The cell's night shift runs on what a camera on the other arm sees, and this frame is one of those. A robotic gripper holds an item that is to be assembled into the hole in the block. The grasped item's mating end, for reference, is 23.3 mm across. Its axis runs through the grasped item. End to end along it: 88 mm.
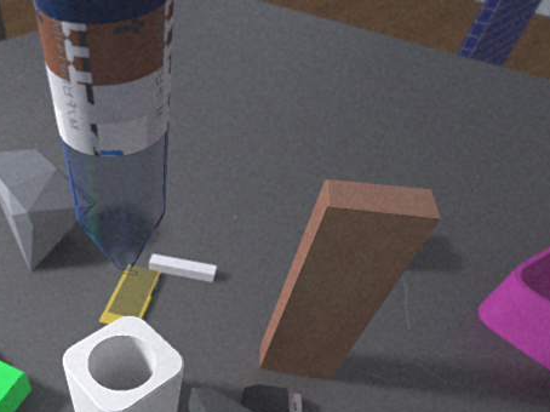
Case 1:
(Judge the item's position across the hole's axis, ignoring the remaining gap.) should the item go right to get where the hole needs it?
no

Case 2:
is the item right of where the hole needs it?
yes

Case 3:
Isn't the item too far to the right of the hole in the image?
Yes

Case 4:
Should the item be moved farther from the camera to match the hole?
No

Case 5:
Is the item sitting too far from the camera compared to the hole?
Yes

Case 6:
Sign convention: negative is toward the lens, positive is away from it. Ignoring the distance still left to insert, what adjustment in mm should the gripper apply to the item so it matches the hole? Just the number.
-3.3

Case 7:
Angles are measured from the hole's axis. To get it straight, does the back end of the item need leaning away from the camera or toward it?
Away from the camera

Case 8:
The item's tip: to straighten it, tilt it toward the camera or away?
Toward, by 7°.

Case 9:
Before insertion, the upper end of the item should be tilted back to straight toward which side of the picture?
Right

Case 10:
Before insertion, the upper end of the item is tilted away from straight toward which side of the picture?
Left

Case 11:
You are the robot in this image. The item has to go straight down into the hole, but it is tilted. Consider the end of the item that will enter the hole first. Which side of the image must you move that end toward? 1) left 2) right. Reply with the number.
1
